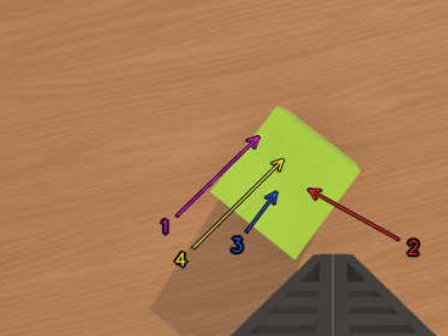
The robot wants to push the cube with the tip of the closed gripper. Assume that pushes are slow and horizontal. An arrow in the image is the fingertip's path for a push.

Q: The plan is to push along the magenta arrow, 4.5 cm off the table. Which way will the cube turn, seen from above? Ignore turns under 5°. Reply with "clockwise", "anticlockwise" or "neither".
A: clockwise
